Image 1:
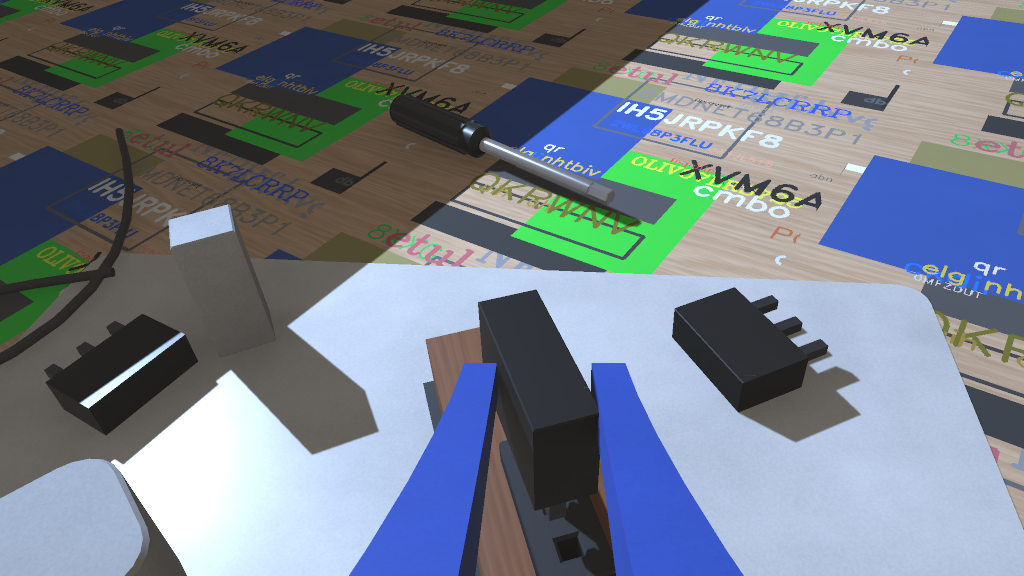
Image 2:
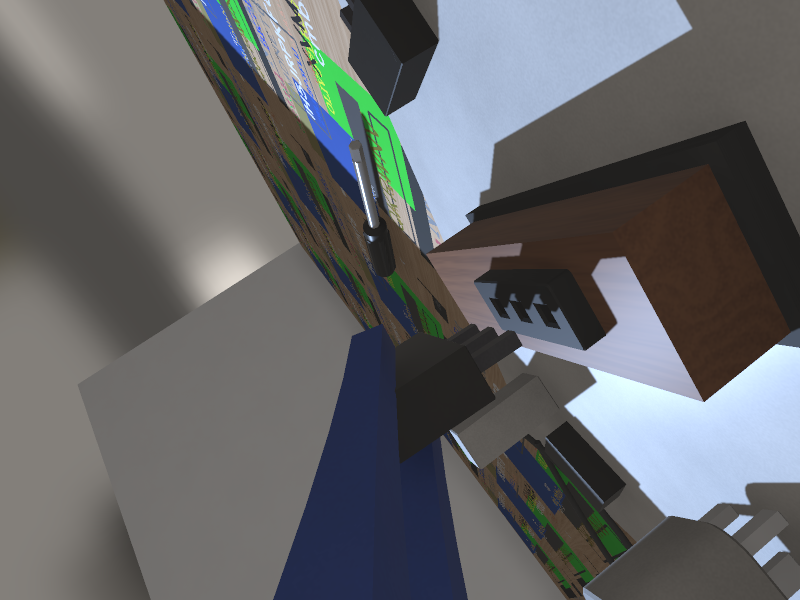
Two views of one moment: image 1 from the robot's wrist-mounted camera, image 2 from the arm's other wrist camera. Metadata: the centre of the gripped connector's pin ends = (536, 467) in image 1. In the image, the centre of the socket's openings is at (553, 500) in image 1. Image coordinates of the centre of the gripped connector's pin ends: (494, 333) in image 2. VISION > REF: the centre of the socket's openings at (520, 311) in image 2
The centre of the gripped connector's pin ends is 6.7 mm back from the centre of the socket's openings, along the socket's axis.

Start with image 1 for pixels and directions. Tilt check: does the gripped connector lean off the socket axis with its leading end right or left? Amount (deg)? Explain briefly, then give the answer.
Leading end at (536, 467)
30 mm back along its center line: (535, 372)
If it were straight, that would be at (529, 374)
The difference has a component of 6.3 px right
At about 5.06 px/mm, that's 6.3 / 5.06 = 1.2 mm
Its tail end leans asin(1.2 / 30) = 2° that way, so its leading end points left
=> left, 2°

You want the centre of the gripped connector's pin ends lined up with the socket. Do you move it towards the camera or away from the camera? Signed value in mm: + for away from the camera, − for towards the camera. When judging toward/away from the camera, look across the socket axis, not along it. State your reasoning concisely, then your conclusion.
Image 1: leading end at (536, 467), socket at (553, 500)
Image 2: leading end at (494, 333), socket at (520, 311)
Let g be the gap along the axis, d the offset away from image 1's camera, and s the offset to the right in image 1
s ≈ -3.2 mm
In image 1 it looks 7.2 mm out along the axis: 0.56 g + 0.83 d + 0.01 s = 7.2
In image 2 it looks 8.1 mm out along the axis: 0.94 g + 0.28 d - 0.17 s = 8.1
Solving: g = 6.8 mm, d = 4.1 mm
=> -4.1

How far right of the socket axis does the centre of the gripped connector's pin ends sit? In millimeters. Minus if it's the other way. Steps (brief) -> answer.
Leading end at (536, 467), socket at (553, 500)
Gap along the axis ≈ 6.7 mm
Pushed straight in, it lands at (538, 485)
Its miss has a component of 14.2 px left
Scale that way ≈ 4.41 px/mm
Offset = 14.2 / 4.41 = 3.2 mm
=> -3.2

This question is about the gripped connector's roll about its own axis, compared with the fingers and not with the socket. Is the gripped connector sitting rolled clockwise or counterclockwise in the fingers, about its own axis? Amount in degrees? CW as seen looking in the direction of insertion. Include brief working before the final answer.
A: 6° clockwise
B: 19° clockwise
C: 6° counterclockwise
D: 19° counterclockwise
Across its leading end, its midline runs from (529, 469) to (544, 465)
Square in the fingers, that would run from (528, 467) to (544, 467)
So it's rolled about 19° counterclockwise
=> D

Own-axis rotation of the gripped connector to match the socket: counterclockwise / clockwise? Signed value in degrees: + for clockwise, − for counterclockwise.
+2

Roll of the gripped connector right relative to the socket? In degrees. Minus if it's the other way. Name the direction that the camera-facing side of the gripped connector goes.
+2
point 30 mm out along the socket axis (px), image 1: (548, 412)
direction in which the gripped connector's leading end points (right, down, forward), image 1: [0.03, 0.78, 0.63]
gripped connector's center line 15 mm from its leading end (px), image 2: (442, 367)
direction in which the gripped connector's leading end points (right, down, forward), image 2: [0.84, -0.52, 0.16]
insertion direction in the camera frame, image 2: [0.82, -0.56, 0.15]
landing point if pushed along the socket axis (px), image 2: (516, 317)
